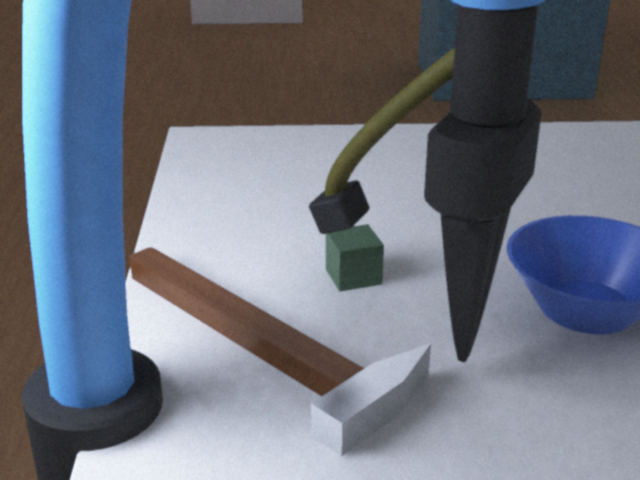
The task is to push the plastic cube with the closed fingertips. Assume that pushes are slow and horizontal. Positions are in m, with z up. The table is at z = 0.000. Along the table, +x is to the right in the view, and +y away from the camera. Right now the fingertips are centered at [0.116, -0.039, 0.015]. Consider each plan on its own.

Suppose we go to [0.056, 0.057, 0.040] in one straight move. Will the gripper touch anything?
No.

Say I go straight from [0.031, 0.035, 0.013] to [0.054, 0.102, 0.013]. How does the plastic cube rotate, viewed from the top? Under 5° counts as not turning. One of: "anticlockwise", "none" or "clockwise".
anticlockwise

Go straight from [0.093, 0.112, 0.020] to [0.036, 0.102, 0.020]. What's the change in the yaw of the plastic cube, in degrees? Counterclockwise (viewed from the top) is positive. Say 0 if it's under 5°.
29

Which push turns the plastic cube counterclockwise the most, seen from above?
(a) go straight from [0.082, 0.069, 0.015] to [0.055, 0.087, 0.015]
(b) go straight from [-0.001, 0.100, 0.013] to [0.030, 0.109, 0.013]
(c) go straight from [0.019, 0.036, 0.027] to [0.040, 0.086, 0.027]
(a)

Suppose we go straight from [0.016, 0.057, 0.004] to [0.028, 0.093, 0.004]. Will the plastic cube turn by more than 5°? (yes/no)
yes

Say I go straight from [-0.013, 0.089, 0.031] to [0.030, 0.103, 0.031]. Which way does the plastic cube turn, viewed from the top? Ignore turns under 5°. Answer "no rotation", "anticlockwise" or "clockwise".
clockwise

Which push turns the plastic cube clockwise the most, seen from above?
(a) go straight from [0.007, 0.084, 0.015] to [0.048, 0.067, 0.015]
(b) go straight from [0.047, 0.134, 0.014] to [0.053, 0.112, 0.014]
(b)

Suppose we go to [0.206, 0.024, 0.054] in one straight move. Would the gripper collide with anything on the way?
Yes.

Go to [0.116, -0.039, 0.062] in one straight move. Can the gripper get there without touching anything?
Yes
